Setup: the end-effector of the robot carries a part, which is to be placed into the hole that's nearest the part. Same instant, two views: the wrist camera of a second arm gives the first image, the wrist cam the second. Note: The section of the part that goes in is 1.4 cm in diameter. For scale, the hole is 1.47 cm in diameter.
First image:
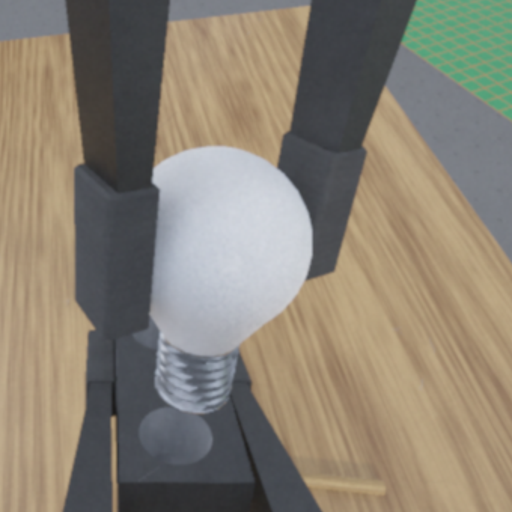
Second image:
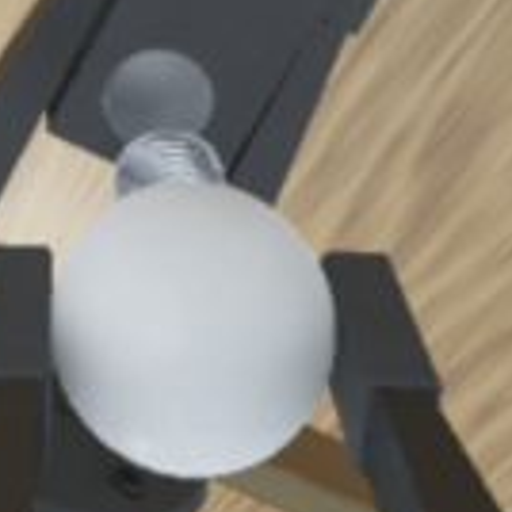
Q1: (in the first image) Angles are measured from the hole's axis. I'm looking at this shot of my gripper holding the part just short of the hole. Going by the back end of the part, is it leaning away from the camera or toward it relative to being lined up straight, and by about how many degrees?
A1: Toward the camera, 2°
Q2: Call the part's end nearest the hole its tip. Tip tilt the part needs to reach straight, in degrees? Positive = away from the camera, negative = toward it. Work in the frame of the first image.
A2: -2°
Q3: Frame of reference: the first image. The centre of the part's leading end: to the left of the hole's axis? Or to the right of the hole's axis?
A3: Right
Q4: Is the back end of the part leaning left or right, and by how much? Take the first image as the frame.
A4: Right, 2°
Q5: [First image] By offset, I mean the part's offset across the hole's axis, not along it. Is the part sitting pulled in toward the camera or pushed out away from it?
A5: Pulled in toward the camera, 2.6 mm.
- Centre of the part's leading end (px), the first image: [192, 387]
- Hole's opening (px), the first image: [175, 434]
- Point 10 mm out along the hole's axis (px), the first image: [178, 396]
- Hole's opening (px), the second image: [157, 101]
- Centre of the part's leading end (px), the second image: [168, 175]
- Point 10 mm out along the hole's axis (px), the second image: [163, 132]
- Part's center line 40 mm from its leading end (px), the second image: [198, 376]
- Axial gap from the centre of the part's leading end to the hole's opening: 15.3 mm
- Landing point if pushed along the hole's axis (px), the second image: [159, 125]
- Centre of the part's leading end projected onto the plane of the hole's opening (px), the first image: [186, 446]
